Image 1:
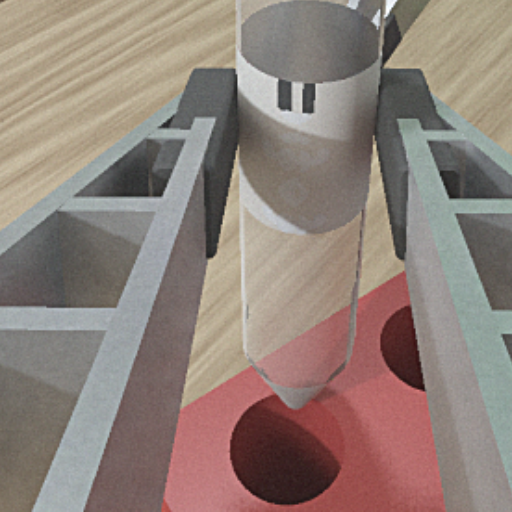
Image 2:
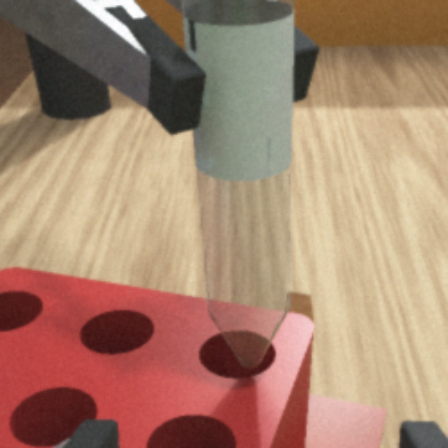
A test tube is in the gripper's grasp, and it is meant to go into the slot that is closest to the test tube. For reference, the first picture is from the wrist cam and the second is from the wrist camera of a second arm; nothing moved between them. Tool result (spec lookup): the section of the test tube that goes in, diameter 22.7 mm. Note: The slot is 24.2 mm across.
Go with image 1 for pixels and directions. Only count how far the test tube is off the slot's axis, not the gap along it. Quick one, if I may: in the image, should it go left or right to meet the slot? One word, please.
left

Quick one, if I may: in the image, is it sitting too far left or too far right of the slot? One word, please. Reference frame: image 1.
right

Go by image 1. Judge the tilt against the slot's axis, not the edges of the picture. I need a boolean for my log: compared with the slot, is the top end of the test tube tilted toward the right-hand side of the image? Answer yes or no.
yes

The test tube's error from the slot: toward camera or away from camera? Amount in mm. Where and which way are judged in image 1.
Away from camera, 9.0 mm.

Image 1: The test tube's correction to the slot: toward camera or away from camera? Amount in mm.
Toward camera, 9.0 mm.
